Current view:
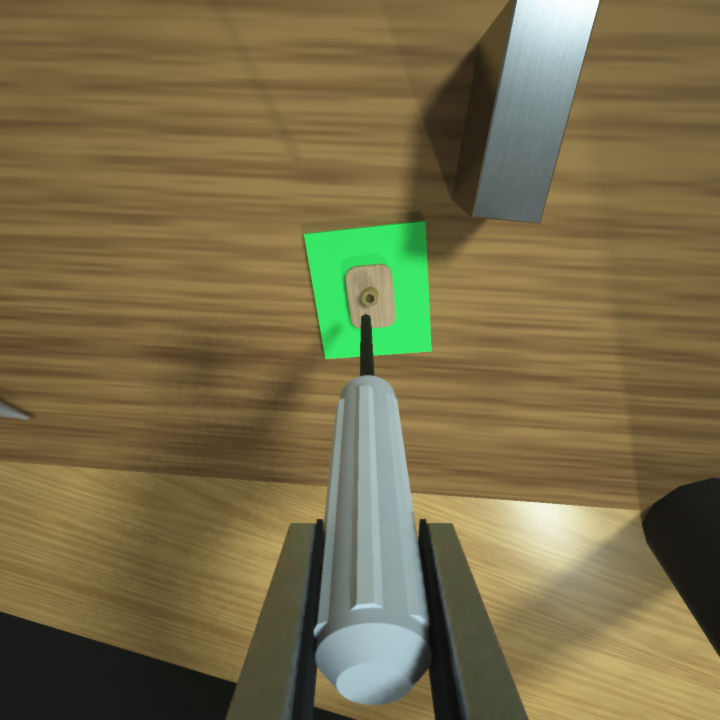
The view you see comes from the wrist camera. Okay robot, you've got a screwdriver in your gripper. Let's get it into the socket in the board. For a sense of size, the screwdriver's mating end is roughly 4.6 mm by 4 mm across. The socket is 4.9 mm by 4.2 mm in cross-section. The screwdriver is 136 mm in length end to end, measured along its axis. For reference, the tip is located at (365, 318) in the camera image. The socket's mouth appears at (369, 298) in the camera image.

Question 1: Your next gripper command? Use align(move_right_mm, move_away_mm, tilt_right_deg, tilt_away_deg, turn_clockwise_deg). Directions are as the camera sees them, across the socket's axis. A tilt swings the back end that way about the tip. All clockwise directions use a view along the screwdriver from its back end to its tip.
align(0.2, 0.9, -4, 2, -7)
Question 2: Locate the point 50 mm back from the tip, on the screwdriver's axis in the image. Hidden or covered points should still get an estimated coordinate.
(367, 373)
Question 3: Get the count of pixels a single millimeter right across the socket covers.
2.0
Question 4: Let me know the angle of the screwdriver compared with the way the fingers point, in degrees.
0 deg
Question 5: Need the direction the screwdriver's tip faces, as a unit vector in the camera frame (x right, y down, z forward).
[0.00, -0.43, 0.90]
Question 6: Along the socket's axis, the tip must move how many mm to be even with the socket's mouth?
29 mm
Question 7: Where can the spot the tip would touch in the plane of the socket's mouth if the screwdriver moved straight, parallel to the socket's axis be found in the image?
(369, 296)
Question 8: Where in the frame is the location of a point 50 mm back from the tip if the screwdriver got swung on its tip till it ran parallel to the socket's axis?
(356, 375)
